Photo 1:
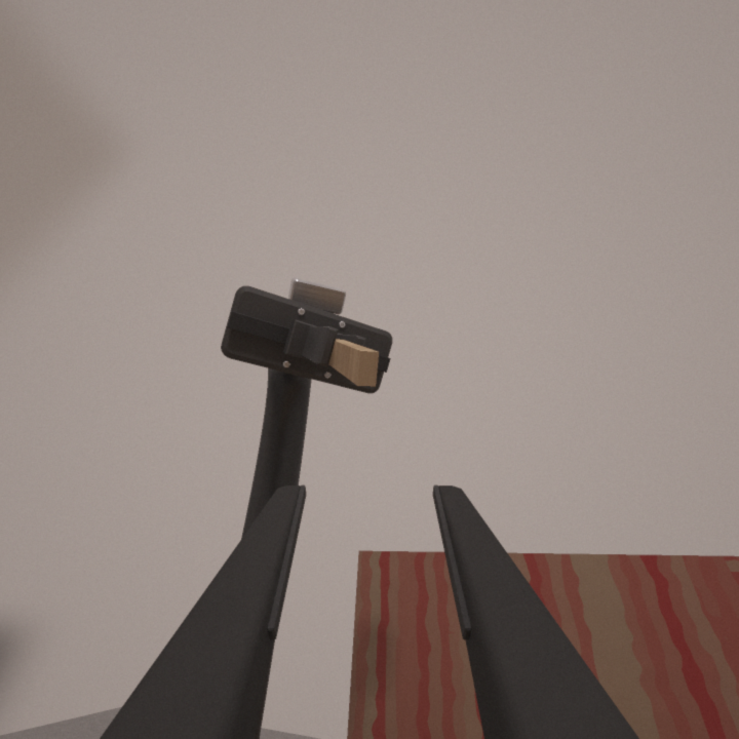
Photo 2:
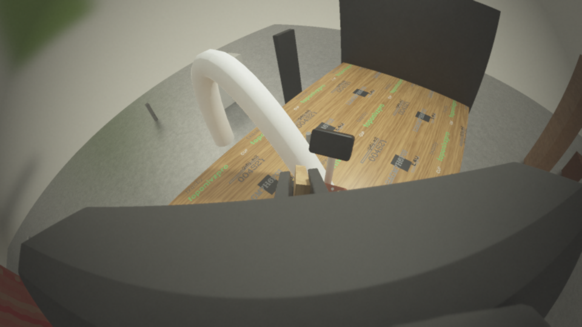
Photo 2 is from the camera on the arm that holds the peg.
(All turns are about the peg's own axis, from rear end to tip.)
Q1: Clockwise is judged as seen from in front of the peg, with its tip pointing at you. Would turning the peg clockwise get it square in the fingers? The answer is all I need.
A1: yes

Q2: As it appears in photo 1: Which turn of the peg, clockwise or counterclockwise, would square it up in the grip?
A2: clockwise

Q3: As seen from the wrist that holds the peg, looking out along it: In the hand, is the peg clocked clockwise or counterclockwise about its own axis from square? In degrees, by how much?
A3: clockwise, 12°

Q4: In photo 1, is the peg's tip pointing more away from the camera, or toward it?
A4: toward

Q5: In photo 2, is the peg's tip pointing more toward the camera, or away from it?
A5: away
